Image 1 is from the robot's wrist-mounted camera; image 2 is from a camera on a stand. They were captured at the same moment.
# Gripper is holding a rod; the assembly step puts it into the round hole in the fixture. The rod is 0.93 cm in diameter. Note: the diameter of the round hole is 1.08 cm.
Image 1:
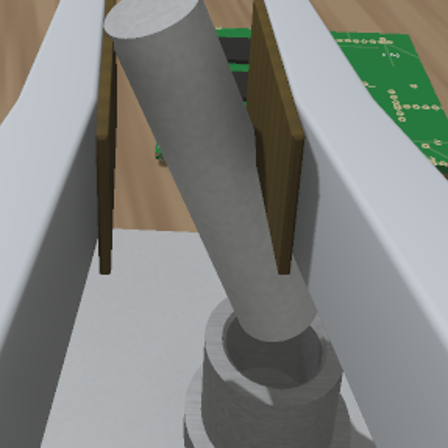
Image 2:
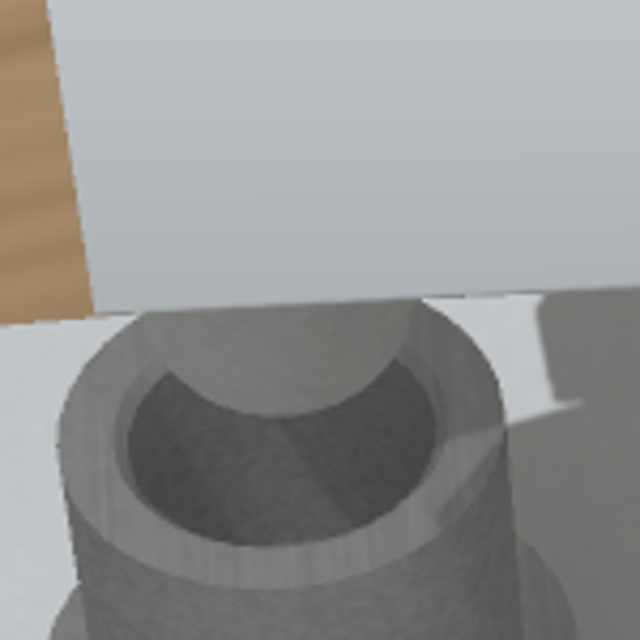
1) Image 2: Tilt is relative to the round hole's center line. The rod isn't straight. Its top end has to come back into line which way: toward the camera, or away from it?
away

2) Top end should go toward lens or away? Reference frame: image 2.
away

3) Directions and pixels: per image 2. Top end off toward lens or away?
toward
